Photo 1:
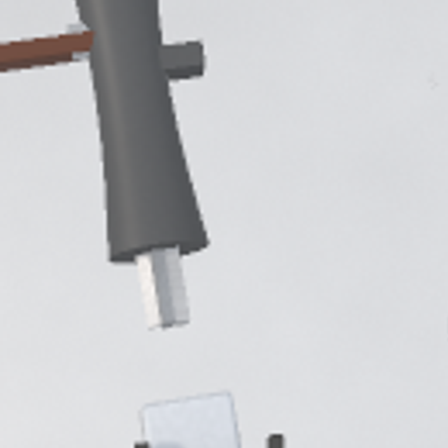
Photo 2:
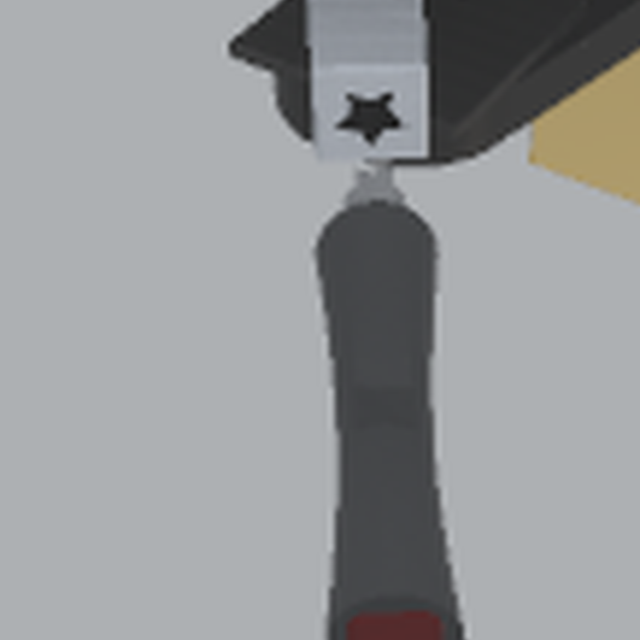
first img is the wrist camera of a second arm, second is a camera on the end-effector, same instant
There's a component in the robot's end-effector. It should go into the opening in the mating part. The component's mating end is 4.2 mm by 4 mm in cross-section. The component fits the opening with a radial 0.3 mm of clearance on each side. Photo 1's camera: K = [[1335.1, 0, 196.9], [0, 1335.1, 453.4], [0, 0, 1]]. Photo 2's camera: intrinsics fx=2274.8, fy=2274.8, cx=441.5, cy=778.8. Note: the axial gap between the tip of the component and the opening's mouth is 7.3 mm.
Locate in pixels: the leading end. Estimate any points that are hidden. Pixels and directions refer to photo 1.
(171, 325)
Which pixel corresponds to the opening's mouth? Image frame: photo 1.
(183, 400)
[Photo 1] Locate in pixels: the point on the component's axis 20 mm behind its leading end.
(136, 119)
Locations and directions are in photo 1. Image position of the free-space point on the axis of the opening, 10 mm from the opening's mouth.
(166, 297)
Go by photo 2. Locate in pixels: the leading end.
(373, 186)
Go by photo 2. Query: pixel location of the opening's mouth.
(370, 117)
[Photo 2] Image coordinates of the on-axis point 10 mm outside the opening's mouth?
(375, 212)
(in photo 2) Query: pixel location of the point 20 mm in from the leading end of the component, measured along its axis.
(383, 394)
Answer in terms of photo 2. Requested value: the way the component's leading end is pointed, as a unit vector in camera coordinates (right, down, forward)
[-0.05, -0.82, 0.56]
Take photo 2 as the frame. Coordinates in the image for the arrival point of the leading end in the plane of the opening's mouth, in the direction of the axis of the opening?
(370, 117)
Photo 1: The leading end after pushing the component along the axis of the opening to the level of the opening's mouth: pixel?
(183, 400)
